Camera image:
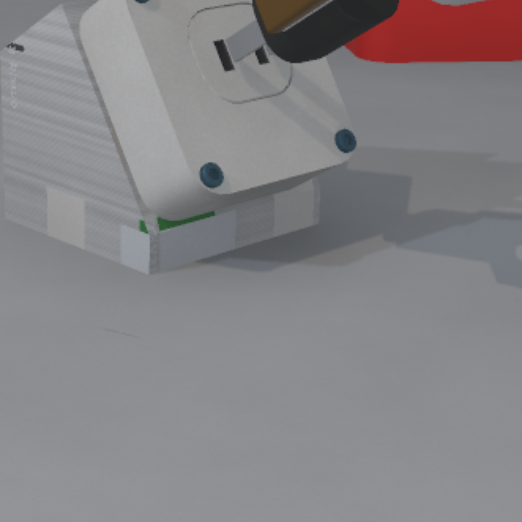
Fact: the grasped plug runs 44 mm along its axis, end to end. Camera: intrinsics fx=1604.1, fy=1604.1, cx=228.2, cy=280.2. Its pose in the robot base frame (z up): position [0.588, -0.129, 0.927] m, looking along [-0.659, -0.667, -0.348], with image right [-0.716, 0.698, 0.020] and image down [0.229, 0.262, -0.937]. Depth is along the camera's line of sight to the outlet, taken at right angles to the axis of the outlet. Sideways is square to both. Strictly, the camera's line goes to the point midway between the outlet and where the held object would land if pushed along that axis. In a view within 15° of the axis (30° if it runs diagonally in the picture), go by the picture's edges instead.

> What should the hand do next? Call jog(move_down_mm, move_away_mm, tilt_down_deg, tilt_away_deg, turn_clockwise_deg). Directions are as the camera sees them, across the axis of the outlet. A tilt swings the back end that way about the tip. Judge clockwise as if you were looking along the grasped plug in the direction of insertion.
jog(0.0, -0.1, 0, 0, 0)
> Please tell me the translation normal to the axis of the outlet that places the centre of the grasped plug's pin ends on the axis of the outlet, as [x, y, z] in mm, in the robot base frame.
[0.1, 0.0, 0.0]
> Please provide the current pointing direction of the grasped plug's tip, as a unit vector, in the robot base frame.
[0.00, -0.84, -0.54]
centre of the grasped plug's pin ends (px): (248, 47)
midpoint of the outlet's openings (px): (241, 52)
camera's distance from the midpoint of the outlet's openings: 42.1 cm
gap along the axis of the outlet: 2.9 mm
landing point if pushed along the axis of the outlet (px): (241, 52)
